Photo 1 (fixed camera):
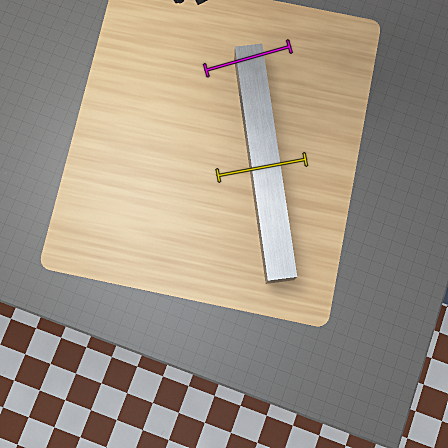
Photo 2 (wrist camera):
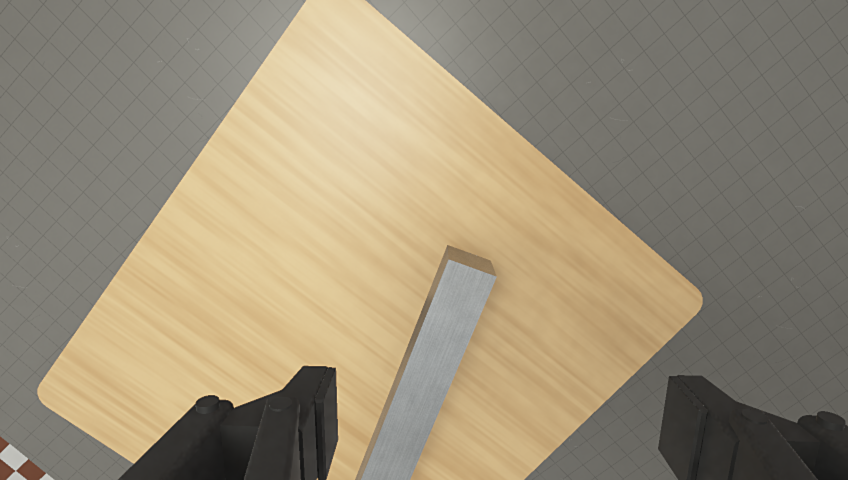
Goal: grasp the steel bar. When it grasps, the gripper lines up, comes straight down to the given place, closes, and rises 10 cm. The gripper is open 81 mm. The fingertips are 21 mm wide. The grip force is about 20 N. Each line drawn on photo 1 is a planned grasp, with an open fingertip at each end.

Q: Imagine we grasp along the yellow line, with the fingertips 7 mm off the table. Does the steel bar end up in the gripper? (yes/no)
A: yes

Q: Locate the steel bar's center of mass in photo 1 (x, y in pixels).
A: (263, 162)
